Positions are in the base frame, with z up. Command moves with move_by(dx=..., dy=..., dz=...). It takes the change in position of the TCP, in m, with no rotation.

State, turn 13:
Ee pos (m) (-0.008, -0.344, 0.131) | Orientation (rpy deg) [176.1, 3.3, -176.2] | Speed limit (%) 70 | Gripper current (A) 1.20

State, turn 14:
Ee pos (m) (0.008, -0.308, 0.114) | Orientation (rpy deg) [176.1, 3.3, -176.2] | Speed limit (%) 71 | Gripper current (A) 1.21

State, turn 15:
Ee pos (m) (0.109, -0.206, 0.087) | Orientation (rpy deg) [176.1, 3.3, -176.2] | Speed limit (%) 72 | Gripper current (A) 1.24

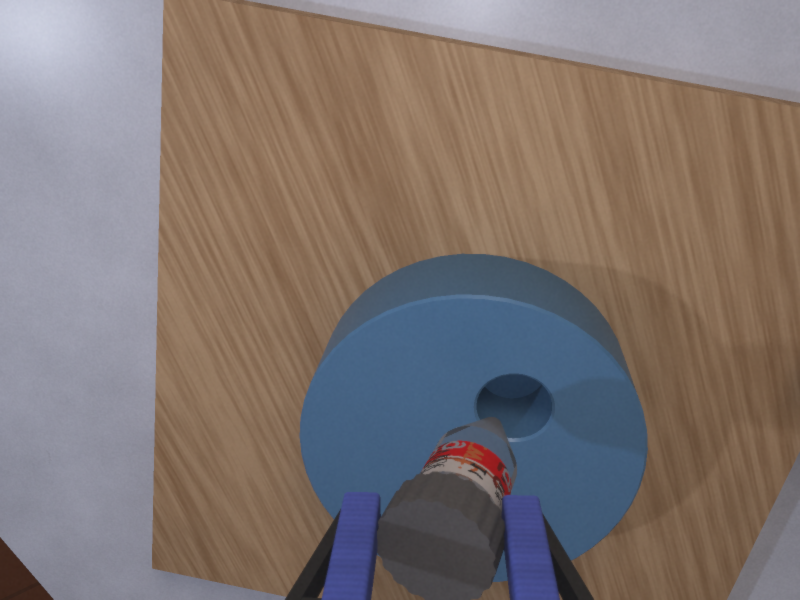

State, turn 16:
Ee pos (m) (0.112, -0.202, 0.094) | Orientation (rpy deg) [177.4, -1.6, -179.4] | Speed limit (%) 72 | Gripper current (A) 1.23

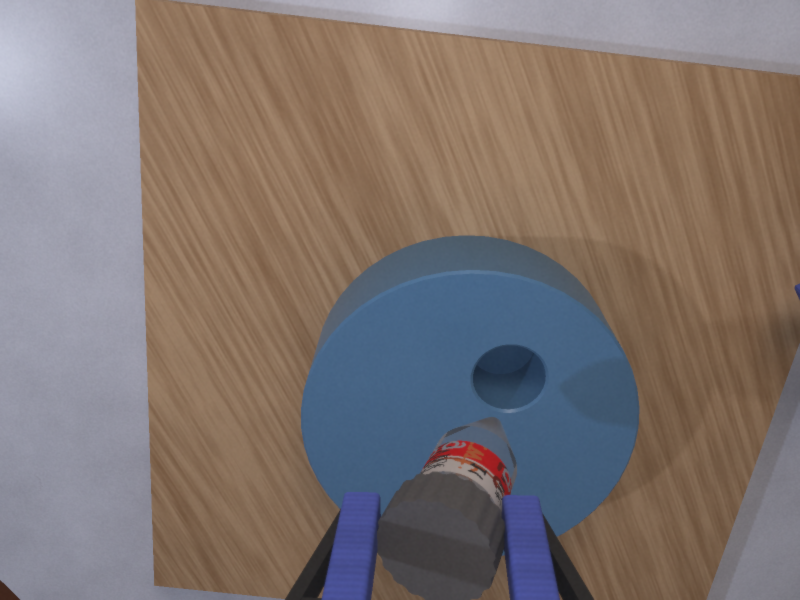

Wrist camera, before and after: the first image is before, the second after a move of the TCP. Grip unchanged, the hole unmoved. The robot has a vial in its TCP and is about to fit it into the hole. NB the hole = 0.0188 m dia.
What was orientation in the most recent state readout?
[177.4, -1.6, -179.4]
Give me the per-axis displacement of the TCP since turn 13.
(0.120, 0.142, -0.037)
